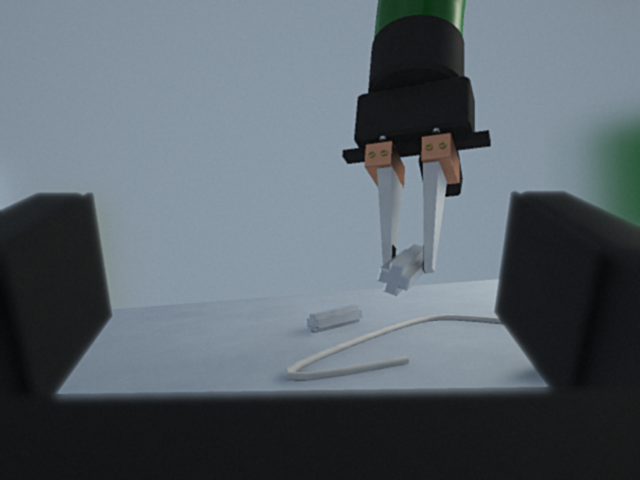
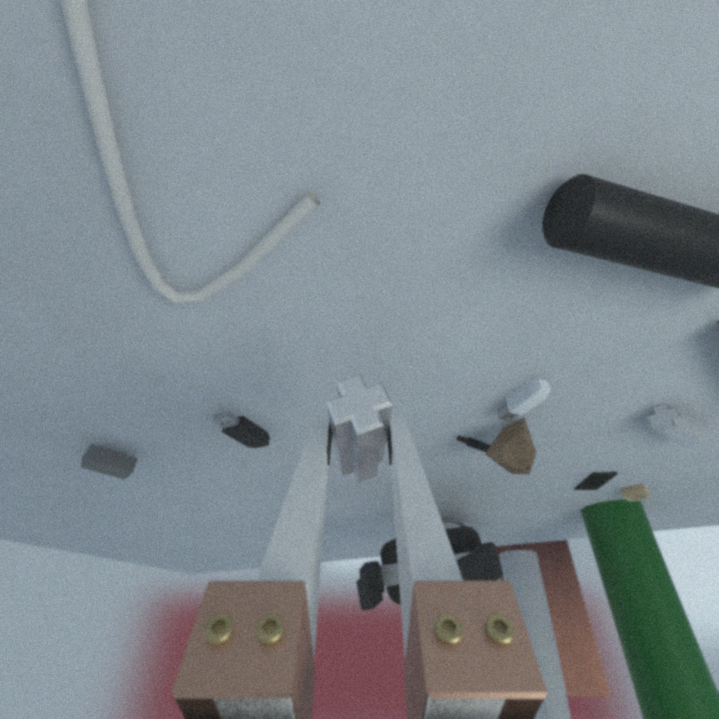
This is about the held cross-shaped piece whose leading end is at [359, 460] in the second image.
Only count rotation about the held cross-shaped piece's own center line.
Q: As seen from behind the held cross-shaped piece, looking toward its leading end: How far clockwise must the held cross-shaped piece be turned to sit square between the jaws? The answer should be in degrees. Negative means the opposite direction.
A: 21

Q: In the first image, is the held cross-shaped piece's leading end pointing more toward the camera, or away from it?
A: Toward

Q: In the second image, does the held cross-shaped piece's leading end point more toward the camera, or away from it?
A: Away

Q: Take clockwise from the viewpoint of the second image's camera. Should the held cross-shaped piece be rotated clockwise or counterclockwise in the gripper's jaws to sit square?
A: Clockwise
